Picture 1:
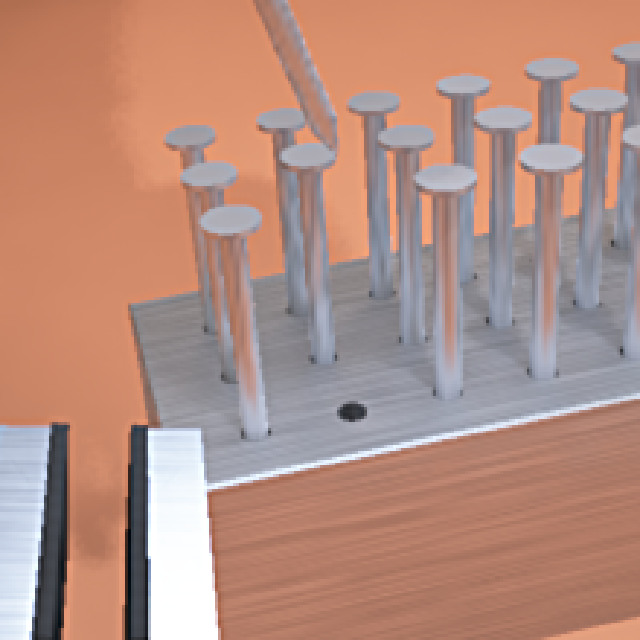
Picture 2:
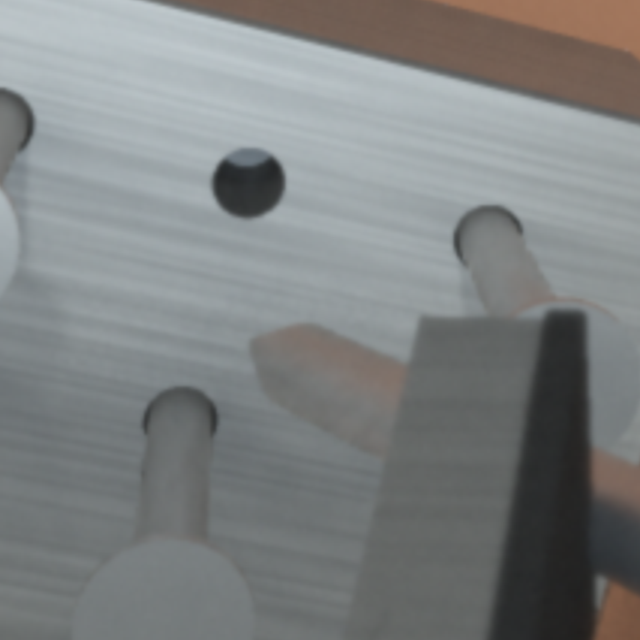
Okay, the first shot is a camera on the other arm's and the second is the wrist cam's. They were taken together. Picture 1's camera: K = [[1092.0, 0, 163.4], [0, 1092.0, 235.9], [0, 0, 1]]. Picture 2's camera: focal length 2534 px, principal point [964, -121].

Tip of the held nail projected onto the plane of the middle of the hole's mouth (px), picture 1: [353, 413]
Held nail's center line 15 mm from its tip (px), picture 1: [298, 67]
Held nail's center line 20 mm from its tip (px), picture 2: [434, 431]
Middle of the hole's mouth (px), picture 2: [248, 183]
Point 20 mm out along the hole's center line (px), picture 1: [345, 302]
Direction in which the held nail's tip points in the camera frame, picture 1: [0.41, 0.70, 0.58]
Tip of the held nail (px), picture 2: [253, 343]

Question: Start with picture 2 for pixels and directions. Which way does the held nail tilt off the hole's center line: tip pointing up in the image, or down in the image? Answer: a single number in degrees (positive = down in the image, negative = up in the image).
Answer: 1.5

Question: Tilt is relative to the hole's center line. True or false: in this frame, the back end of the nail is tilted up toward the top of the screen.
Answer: True
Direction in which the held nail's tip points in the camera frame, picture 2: [-0.58, -0.02, 0.81]
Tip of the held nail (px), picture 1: [337, 155]
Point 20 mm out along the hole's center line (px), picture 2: [250, 246]
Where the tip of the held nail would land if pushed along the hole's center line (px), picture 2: [249, 178]
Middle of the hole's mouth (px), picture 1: [352, 412]

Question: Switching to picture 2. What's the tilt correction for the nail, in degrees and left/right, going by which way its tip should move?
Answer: 19.8° right

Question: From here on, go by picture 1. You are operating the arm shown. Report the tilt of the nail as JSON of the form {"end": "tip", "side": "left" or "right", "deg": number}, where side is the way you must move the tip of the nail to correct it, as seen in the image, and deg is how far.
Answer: {"end": "tip", "side": "left", "deg": 15.8}

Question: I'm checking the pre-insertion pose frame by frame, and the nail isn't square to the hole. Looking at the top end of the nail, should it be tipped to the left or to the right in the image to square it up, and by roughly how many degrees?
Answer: To the right, about 15.8°
